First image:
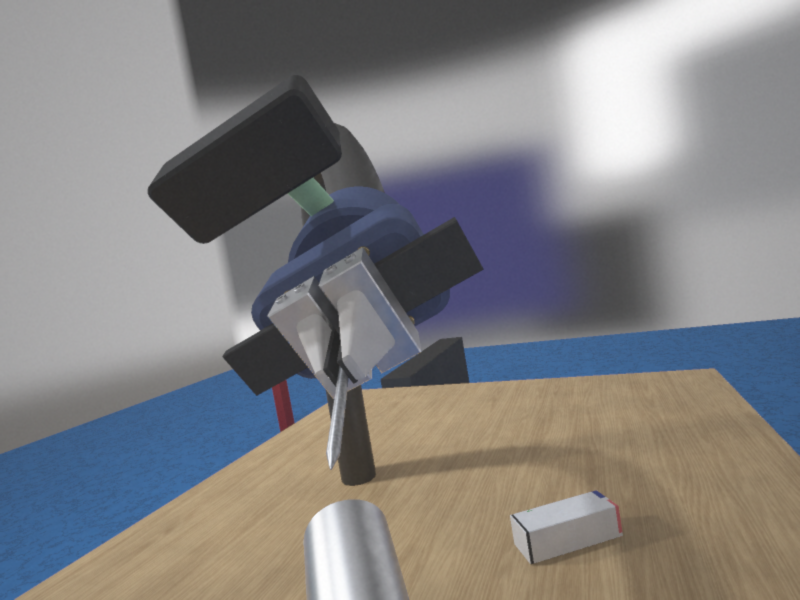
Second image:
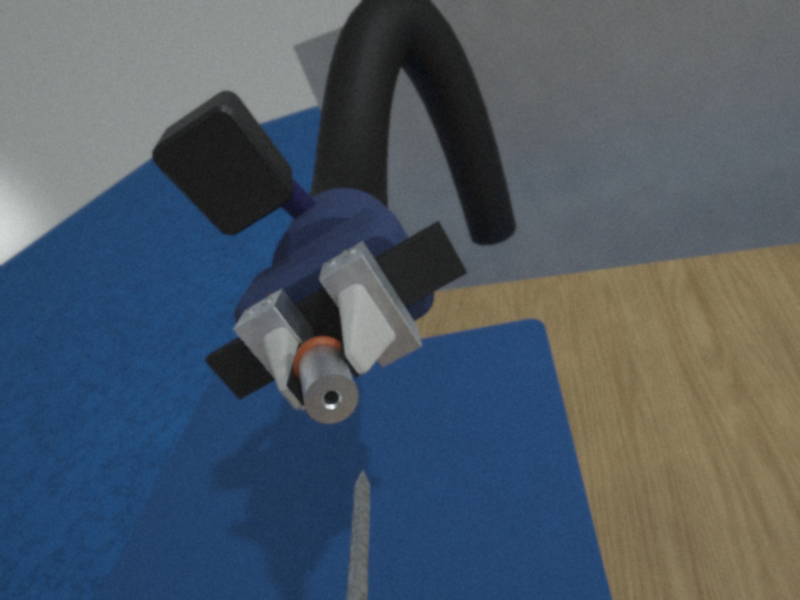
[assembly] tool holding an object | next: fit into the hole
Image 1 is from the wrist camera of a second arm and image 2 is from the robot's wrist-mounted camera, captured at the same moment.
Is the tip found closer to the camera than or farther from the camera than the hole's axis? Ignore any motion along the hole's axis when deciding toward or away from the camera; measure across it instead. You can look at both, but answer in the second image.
Farther
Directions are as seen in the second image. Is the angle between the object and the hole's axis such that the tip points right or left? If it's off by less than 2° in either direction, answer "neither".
Right
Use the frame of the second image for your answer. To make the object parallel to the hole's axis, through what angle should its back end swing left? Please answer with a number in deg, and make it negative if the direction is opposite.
-12.7
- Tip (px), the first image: [330, 469]
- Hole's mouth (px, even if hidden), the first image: [346, 535]
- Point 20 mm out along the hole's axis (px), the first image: [334, 462]
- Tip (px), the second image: [362, 471]
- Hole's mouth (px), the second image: [331, 399]
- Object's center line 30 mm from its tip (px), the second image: [356, 597]
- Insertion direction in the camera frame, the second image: [-0.27, -0.26, 0.93]
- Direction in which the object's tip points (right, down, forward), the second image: [-0.05, -0.28, 0.96]
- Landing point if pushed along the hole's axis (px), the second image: [344, 412]
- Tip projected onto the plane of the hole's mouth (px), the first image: [345, 561]
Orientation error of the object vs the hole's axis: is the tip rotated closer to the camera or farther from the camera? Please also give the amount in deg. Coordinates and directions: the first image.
Farther, 5.4°
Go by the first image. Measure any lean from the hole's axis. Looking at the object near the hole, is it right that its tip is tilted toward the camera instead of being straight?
No
